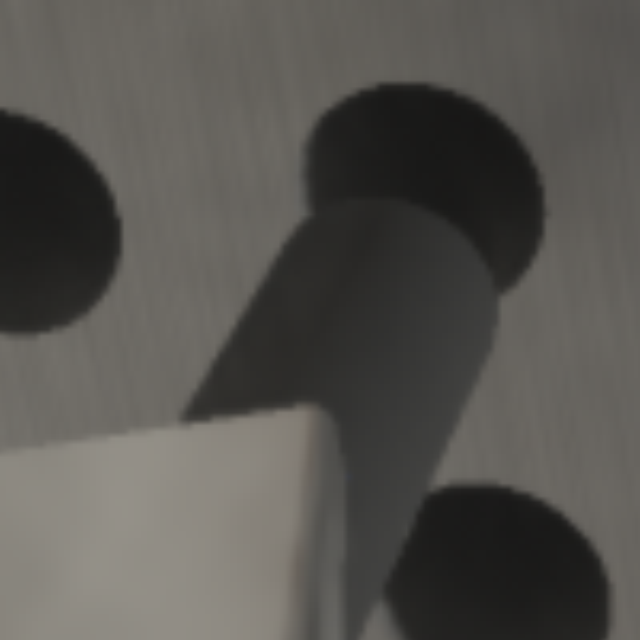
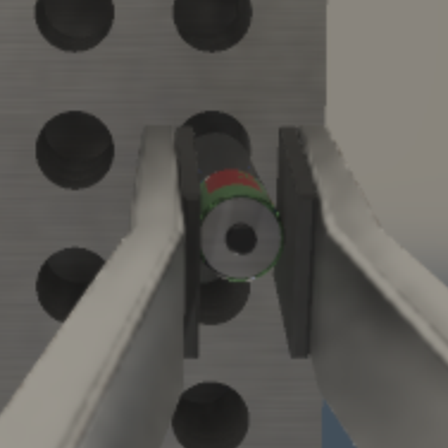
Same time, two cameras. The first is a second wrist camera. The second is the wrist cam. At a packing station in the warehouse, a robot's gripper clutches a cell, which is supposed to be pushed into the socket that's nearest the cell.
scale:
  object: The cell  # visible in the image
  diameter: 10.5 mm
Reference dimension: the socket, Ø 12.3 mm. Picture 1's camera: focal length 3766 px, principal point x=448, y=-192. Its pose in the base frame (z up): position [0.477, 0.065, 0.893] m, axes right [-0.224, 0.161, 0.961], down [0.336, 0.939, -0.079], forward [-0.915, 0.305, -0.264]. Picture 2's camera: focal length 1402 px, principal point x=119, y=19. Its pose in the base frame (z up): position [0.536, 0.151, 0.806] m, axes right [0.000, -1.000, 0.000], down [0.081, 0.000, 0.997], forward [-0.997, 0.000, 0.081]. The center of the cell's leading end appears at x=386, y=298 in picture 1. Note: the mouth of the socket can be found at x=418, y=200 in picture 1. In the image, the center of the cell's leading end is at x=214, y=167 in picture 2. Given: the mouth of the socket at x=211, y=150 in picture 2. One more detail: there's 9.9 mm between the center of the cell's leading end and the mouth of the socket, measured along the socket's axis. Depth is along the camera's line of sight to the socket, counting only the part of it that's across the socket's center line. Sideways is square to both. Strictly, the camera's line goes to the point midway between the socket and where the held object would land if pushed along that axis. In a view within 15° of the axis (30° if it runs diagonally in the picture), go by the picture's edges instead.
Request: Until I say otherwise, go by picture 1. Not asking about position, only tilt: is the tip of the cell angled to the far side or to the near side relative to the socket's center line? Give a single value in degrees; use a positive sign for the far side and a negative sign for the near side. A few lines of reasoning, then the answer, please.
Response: Tip at x=386, y=298
10 mm back along its center line: x=330, y=405
If it were straight, that would be at x=330, y=405
The difference has a component of 0.0 px to the far side
At about 20.05 px/mm, that's 0.0 / 20.05 = 0.0 mm
Its tail end leans asin(0.0 / 10) = 0° that way
Answer: 0

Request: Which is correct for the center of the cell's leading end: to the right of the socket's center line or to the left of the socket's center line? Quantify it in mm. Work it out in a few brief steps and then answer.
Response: Tip at x=386, y=298, socket at x=418, y=200
Gap along the axis ≈ 9.9 mm
Pushed straight in, it lands at x=436, y=203
Its miss has a component of 17.1 px right
Scale that way ≈ 21.1 px/mm
Offset = 17.1 / 21.1 = 0.8 mm
Answer: Right, 0.8 mm
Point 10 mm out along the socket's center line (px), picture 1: x=367, y=296
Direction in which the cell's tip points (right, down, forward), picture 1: [0.22, -0.34, 0.91]
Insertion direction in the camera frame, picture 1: [0.22, -0.34, 0.91]
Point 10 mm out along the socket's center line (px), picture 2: x=216, y=162
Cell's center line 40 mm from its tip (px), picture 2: x=237, y=230
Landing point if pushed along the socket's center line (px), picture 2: x=210, y=155

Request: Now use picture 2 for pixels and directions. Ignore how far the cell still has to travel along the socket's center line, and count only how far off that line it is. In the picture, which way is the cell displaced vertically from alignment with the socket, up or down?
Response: Down
